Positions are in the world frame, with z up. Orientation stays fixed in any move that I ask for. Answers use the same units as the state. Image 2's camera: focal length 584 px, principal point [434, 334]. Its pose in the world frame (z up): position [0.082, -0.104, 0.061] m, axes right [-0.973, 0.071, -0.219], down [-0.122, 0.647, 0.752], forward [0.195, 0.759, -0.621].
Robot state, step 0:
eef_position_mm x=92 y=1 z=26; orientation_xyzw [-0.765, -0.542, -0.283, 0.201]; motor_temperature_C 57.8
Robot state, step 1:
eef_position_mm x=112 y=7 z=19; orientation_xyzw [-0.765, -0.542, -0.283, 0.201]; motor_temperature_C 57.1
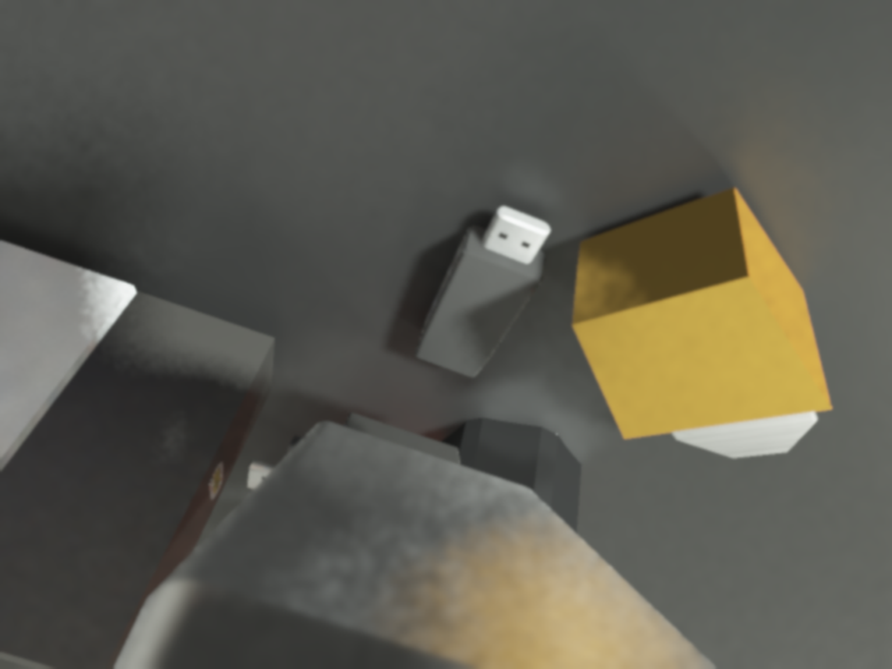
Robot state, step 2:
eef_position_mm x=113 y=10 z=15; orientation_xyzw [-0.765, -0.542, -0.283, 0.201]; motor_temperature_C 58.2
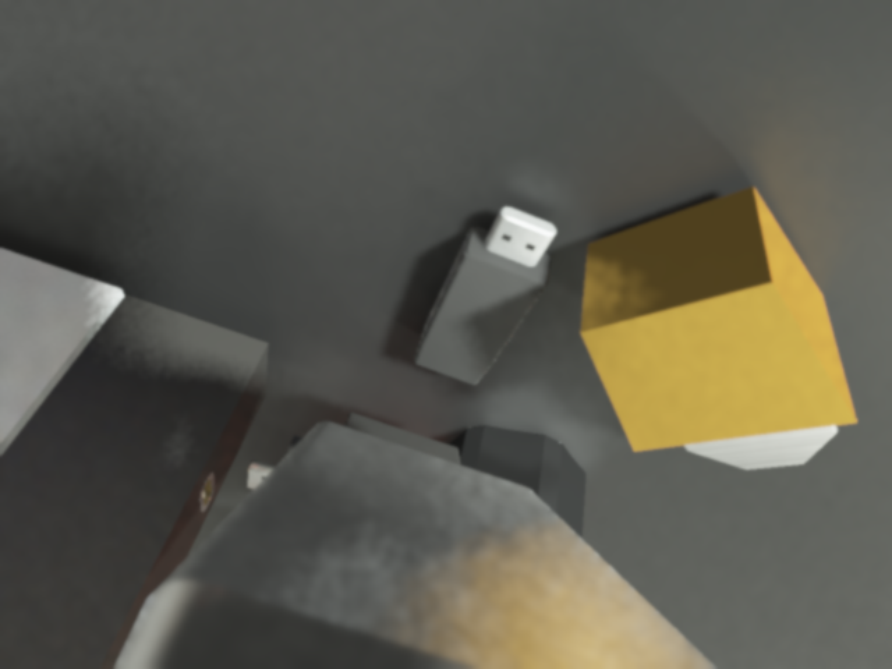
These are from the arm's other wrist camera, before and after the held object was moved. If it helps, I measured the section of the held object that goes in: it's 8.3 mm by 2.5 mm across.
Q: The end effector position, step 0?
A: x=92 y=1 z=26

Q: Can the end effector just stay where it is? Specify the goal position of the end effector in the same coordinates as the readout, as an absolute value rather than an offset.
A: x=113 y=10 z=15
